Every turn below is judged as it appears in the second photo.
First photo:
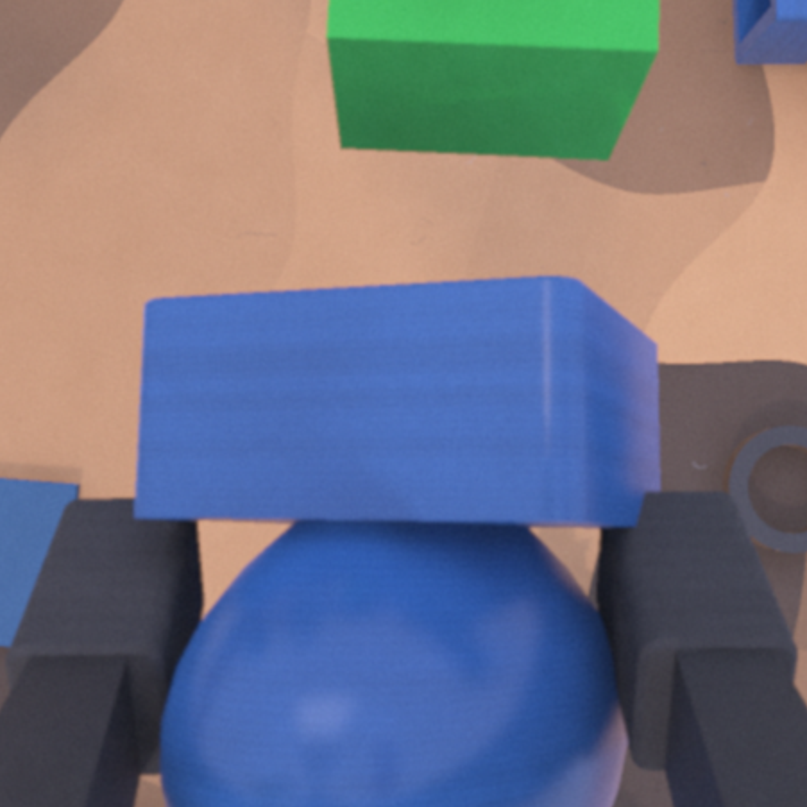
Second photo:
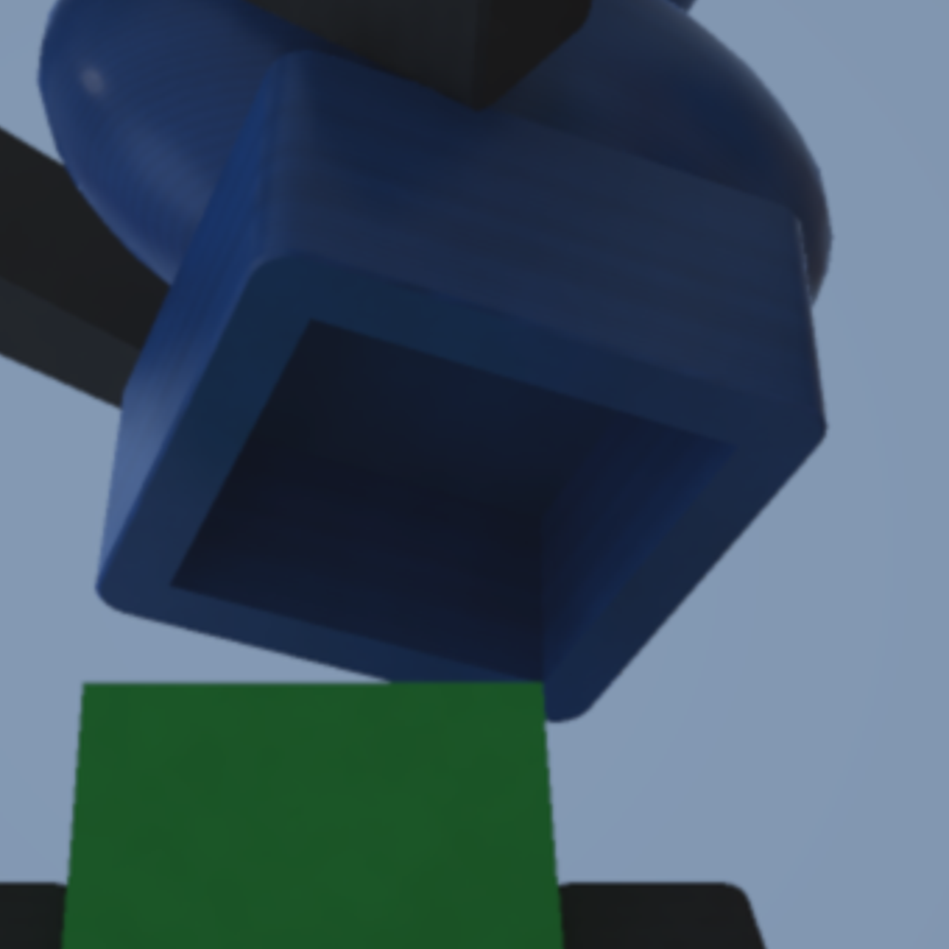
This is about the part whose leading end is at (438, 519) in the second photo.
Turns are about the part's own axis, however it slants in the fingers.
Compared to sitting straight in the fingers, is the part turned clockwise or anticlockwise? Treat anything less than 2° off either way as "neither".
Clockwise
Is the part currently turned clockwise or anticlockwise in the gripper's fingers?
Clockwise
